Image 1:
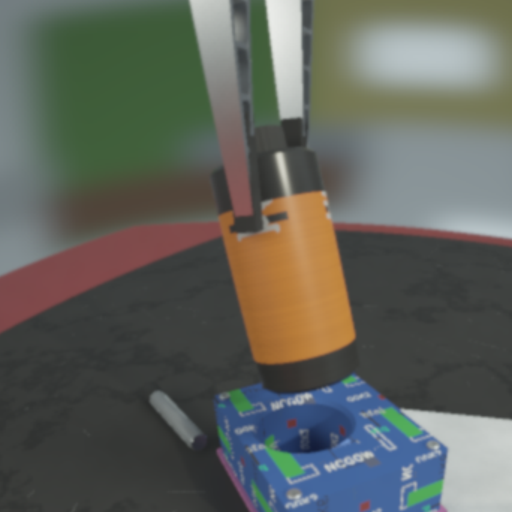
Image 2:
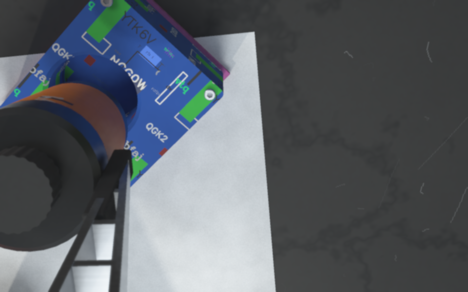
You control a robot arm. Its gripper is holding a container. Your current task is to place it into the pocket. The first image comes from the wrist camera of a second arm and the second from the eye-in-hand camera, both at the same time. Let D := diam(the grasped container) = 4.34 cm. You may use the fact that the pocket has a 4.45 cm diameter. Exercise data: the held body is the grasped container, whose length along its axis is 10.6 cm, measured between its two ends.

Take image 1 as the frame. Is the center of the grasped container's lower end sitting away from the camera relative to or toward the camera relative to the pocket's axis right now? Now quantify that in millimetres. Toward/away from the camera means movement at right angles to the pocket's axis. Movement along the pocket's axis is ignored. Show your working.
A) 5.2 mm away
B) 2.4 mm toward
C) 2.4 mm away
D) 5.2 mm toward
Image 1: leading end at (311, 376), pocket at (303, 423)
Image 2: leading end at (80, 128), pocket at (92, 99)
Let g be the gap along the axis, d the offset away from image 1's camera, and s the offset to the right in image 1
s ≈ 4.6 mm
In image 1 it looks 19.8 mm out along the axis: 0.85 g + 0.53 d - 0.01 s = 19.8
In image 2 it looks 14.0 mm out along the axis: 0.4 g - 0.78 d + 0.48 s = 14.0
Solving: g = 24.8 mm, d = -2.4 mm
=> B
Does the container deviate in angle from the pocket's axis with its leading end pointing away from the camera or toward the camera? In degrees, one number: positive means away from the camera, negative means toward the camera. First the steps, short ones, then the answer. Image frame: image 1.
If it were straight, the container would be seen about 63° from end-on
It's seen about 73° from end-on
Its back end leans 73 - 63 = 10° away from the camera, so its leading end points toward the camera
=> -10
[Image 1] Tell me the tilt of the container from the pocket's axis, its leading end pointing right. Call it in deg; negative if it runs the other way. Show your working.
Leading end at (311, 376)
50 mm back along its center line: (285, 262)
If it were straight, that would be at (306, 263)
The difference has a component of 21.2 px left
At about 2.52 px/mm, that's 21.2 / 2.52 = 8.4 mm
Its back end leans asin(8.4 / 50) = 10° that way, so its leading end points right
=> 10
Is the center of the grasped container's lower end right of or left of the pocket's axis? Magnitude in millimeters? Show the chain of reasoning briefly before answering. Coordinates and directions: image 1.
Leading end at (311, 376), pocket at (303, 423)
Gap along the axis ≈ 24.9 mm
Pushed straight in, it lands at (313, 425)
Its miss has a component of 10.1 px right
Scale that way ≈ 2.18 px/mm
Offset = 10.1 / 2.18 = 4.6 mm
=> 4.6 mm right
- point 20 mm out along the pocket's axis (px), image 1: (301, 384)
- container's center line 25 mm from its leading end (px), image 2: (69, 138)
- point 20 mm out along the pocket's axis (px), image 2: (82, 113)
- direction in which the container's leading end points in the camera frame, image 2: [-0.11, -0.20, 0.97]
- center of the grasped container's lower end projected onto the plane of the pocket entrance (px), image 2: (92, 109)
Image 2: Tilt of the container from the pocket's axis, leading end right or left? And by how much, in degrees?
5 deg left
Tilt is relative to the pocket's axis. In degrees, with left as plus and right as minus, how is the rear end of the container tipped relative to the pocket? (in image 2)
-5°
